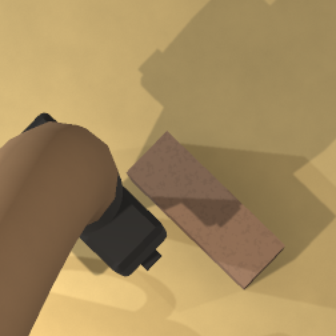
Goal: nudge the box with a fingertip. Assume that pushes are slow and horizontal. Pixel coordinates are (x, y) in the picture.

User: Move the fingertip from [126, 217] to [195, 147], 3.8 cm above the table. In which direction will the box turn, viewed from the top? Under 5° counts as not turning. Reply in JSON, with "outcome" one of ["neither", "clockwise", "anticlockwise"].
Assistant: {"outcome": "clockwise"}
